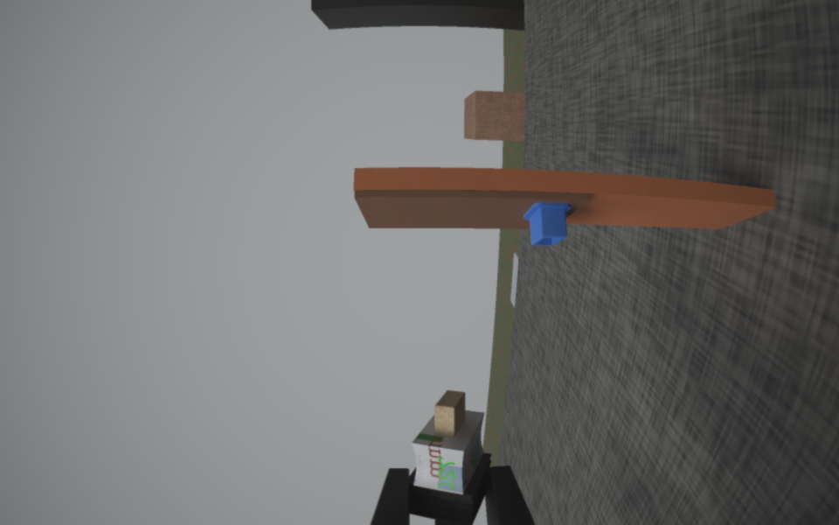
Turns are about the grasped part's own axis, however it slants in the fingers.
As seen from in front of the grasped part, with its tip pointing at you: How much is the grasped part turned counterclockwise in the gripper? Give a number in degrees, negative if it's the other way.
-21

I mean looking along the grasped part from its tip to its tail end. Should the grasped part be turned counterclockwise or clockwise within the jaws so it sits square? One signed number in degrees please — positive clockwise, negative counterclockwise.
-21

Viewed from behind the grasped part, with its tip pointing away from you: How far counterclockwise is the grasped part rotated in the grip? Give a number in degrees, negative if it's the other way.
21
